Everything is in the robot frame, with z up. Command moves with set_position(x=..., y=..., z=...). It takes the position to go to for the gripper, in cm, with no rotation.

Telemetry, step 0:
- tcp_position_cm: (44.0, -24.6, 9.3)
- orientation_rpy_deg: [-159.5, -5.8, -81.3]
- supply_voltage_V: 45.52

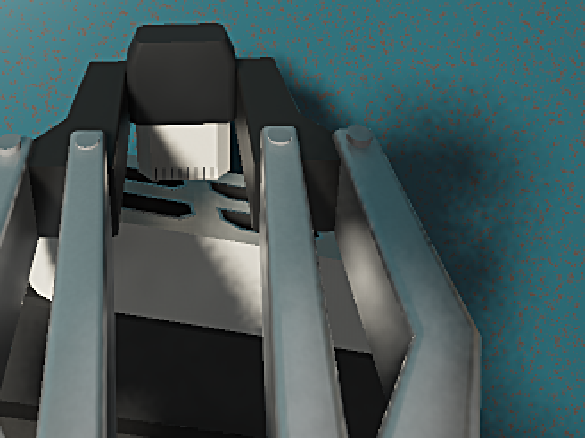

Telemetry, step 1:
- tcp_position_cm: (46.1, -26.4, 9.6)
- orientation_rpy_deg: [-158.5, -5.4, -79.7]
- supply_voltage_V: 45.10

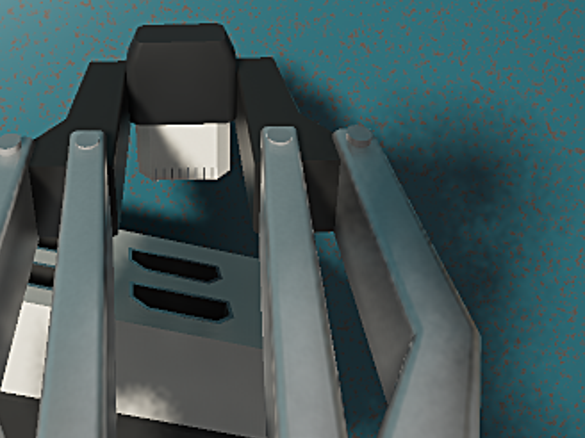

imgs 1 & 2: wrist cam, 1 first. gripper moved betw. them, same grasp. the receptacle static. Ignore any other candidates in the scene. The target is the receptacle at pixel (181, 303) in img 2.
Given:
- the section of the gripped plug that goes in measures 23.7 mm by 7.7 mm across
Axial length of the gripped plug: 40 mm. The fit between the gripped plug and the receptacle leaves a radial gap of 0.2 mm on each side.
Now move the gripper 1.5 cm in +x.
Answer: set_position(x=47.6, y=-26.4, z=9.6)
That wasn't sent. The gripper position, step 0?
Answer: (44.0, -24.6, 9.3)
